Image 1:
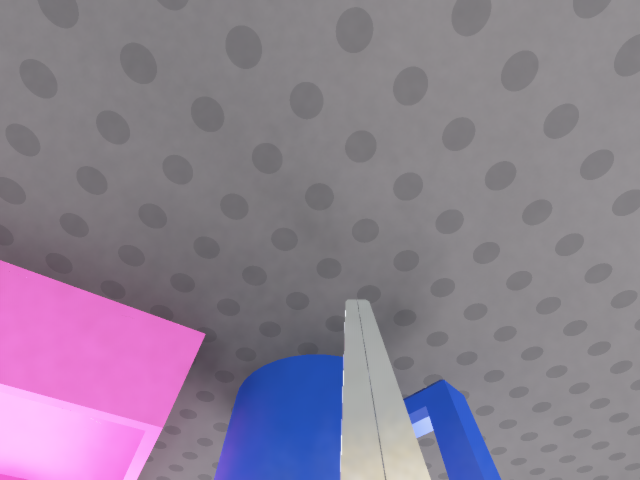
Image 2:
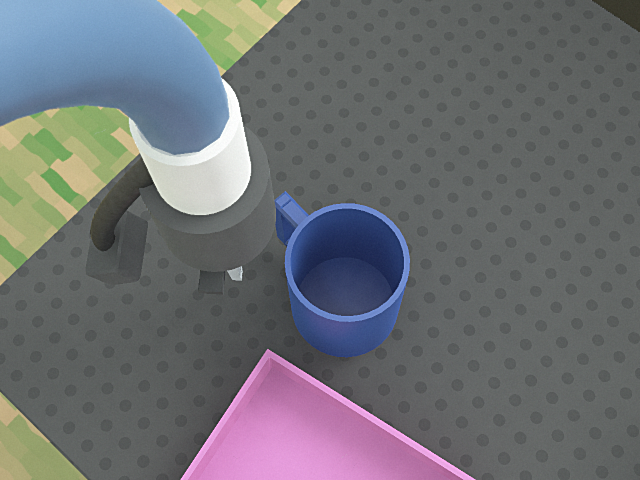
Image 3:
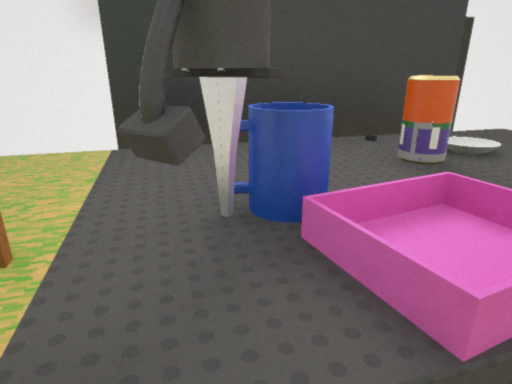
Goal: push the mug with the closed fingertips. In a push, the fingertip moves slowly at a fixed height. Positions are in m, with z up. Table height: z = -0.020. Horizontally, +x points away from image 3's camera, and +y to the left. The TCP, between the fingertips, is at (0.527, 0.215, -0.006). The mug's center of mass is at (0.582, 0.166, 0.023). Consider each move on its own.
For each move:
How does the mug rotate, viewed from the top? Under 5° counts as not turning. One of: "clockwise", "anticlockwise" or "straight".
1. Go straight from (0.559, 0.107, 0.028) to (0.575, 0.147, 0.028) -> straight
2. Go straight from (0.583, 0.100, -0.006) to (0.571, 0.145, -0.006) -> clockwise
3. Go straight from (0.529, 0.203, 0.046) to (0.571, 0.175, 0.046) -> straight
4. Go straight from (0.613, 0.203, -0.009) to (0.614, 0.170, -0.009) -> clockwise
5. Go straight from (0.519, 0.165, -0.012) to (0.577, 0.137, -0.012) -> anticlockwise
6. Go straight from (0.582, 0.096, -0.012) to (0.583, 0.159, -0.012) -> straight
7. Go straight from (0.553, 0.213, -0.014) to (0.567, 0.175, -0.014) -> anticlockwise
